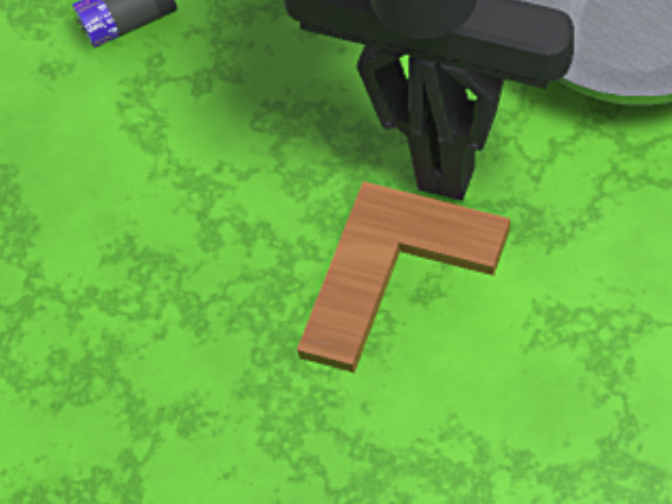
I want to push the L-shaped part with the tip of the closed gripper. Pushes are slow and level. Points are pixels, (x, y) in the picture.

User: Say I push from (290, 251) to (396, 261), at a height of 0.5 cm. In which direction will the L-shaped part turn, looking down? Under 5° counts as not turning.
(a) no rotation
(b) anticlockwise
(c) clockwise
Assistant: a
